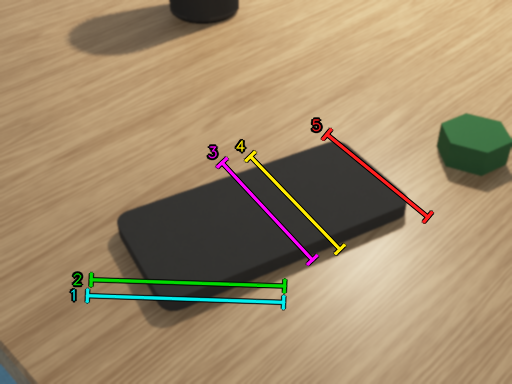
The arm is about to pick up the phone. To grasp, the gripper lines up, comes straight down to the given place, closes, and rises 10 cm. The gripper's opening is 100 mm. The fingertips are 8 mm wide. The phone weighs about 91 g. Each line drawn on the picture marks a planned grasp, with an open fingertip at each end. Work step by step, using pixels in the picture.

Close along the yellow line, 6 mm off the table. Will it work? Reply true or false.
Open fingertips: (250, 156) and (340, 249)
Way in: clear.
The fingers overlap it by 3 mm from their tips.
Width at the pads: 75 mm
Once gripped, the pads press on it head-on.
Weight: about 91 g
Center of mass: (264, 214), 20 mm horizontally from the middle of where it's gripped
The pads can hold that.
Answer: true
